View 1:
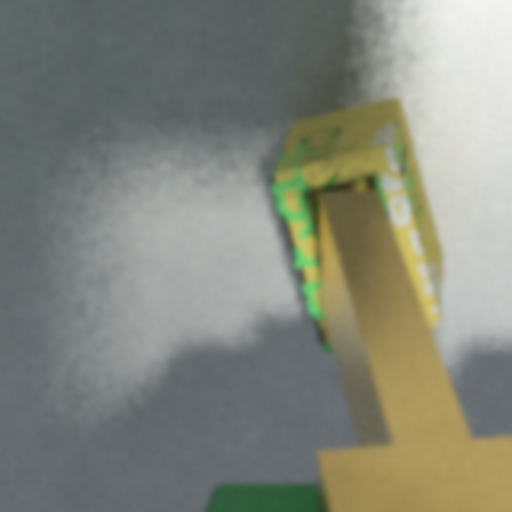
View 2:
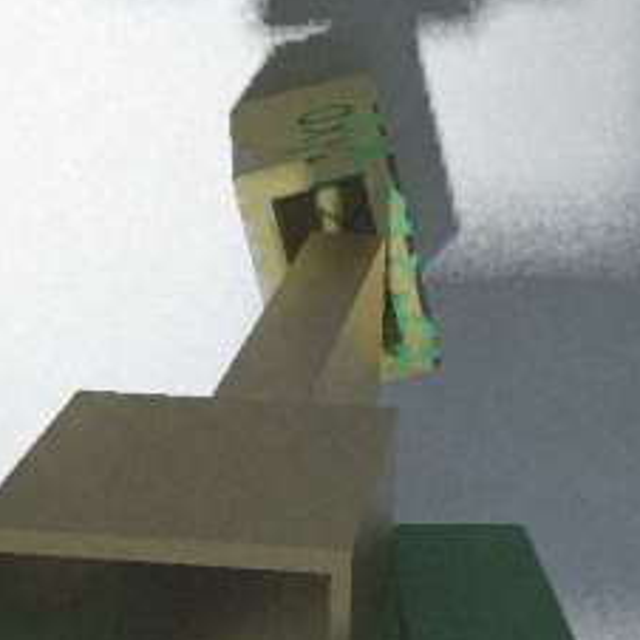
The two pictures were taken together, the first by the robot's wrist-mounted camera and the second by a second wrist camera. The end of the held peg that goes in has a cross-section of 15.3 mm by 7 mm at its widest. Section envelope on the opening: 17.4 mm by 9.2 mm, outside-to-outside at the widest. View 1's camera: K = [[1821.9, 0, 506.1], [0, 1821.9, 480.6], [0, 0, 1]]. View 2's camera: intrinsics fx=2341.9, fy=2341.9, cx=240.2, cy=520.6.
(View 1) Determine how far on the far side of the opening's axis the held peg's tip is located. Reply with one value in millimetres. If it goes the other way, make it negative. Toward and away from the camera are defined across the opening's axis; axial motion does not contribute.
-2
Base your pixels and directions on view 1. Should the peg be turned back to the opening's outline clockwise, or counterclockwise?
counterclockwise
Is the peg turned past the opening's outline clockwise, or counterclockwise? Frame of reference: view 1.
clockwise
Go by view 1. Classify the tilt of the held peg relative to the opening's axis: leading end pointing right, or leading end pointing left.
Left
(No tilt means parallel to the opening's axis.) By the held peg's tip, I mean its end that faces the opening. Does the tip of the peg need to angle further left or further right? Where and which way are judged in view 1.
Further right
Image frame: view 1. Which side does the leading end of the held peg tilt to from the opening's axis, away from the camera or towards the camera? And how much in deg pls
3 deg towards
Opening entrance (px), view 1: (356, 252)
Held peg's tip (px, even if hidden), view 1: (349, 248)
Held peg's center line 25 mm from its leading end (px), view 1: (376, 334)
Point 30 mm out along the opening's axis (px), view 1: (341, 333)
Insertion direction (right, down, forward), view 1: [-0.02, -0.41, 0.91]
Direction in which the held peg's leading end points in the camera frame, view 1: [-0.19, -0.48, 0.85]
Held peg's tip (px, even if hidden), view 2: (347, 310)
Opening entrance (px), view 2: (338, 274)
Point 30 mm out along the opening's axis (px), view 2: (358, 384)
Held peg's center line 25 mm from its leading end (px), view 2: (315, 377)
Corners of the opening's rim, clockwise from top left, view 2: (271, 201), (364, 178), (403, 345), (313, 367)
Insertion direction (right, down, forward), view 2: [-0.02, -0.41, 0.91]
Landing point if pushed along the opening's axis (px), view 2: (344, 294)
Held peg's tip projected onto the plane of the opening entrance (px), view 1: (351, 236)
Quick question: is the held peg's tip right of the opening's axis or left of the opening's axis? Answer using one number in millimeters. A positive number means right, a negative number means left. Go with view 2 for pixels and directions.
0
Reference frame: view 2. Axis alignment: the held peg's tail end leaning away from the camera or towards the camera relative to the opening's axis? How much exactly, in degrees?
7 deg towards
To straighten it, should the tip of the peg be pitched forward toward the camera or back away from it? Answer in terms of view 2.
The tip should be pitched forward toward the camera.
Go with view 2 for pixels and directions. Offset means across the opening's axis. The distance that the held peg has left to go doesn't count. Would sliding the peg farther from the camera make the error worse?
Yes
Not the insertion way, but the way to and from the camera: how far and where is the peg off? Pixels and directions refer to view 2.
2 mm too far from the camera
